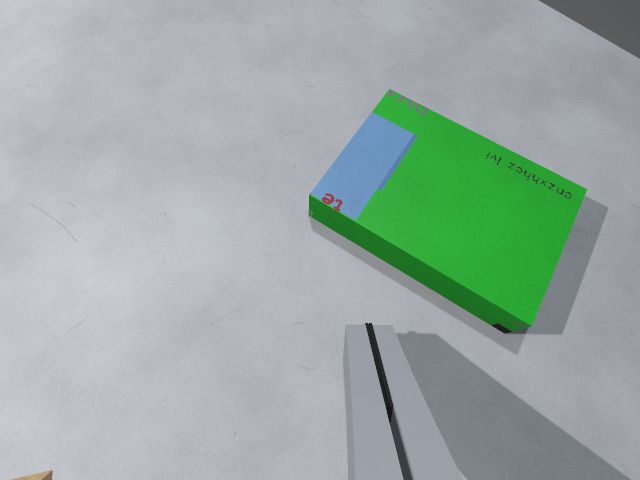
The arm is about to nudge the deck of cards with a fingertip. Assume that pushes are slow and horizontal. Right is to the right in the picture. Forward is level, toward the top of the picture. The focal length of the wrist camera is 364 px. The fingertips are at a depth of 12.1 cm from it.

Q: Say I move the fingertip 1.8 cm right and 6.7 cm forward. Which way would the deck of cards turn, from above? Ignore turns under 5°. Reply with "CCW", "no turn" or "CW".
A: CW
